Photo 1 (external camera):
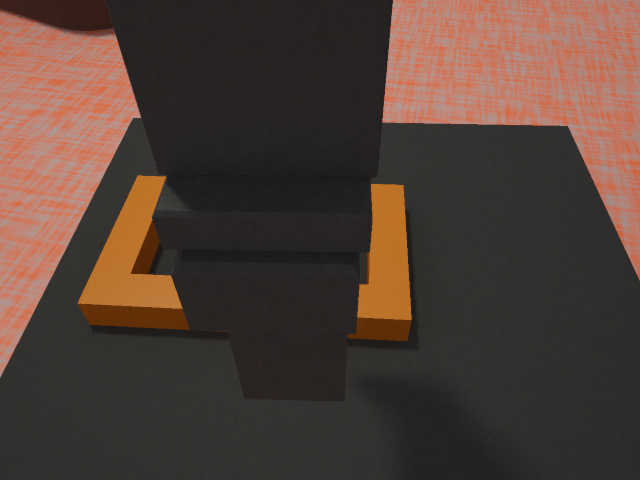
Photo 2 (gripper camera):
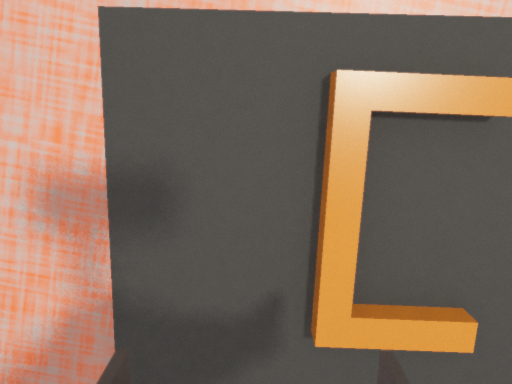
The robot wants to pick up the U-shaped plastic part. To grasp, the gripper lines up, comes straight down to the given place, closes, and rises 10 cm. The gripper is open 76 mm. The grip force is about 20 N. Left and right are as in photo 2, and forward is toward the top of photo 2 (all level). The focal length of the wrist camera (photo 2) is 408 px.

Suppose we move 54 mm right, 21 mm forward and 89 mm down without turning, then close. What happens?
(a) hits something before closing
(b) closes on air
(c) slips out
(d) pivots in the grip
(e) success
e

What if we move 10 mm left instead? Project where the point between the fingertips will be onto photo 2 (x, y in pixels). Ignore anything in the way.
(222, 377)

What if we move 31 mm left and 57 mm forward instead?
(142, 196)
